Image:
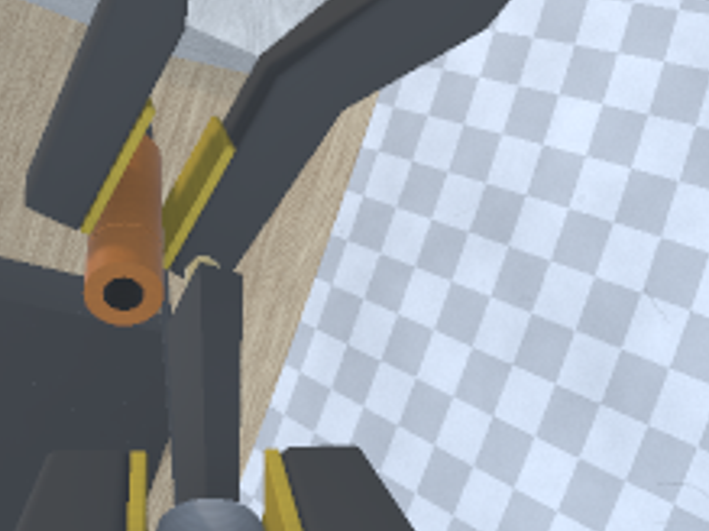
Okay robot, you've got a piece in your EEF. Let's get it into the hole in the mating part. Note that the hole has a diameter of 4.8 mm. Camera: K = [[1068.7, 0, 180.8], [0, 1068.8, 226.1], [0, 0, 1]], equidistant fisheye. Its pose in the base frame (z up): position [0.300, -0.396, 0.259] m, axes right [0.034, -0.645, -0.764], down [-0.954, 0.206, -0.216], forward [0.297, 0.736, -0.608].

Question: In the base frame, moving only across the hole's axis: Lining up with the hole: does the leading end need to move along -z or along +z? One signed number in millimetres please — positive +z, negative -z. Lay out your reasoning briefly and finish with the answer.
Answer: Move right ≈ -9.0 mm, along [0.06, -0.63, -0.77]
Move to the far side ≈ 4.4 mm, along [-0.62, 0.58, -0.52]
z: -9.0 × -0.77 + 4.4 × -0.52 = 4.6 mm
So: 4.6

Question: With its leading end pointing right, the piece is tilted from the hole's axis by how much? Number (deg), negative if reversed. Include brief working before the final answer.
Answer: Leading end at (202, 262)
30 mm back along its center line: (208, 470)
If it were straight, that would be at (216, 459)
The difference has a component of 8.1 px left
At about 11.13 px/mm, that's 8.1 / 11.13 = 0.7 mm
Its rear end leans asin(0.7 / 30) = 1° that way, so its leading end points right
So: 1

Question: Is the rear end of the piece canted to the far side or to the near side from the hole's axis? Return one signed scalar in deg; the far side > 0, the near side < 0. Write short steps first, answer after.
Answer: Leading end at (202, 262)
30 mm back along its center line: (208, 470)
If it were straight, that would be at (216, 459)
The difference has a component of 10.9 px to the far side
At about 7.56 px/mm, that's 10.9 / 7.56 = 1.4 mm
Its rear end leans asin(1.4 / 30) = 3° that way, so its leading end points to the near side
So: 3

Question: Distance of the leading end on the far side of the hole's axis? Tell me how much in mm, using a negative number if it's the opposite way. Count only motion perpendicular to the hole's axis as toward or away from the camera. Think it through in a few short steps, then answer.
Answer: Leading end at (202, 262), hole at (123, 294)
Gap along the axis ≈ 0.2 mm
Pushed straight in, it lands at (202, 261)
Its miss has a component of 31.6 px to the near side
Scale that way ≈ 7.12 px/mm
Offset = 31.6 / 7.12 = 4.4 mm
So: -4.4

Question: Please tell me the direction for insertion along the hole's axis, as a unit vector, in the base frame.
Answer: [0.78, 0.51, -0.36]

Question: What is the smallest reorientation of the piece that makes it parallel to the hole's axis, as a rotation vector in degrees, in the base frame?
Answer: [1, 1, 3]

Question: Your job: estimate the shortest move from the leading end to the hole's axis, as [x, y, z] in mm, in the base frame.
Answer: [-3.3, 8.3, 4.6]

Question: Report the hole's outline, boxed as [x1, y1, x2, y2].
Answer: [102, 277, 144, 310]

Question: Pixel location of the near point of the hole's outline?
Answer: (122, 277)

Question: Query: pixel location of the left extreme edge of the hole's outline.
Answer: (102, 294)

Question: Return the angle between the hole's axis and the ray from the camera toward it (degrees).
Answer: 38 degrees

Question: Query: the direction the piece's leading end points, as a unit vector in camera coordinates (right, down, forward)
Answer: [0.00, -0.60, 0.80]

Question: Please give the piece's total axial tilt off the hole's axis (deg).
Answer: 3 degrees
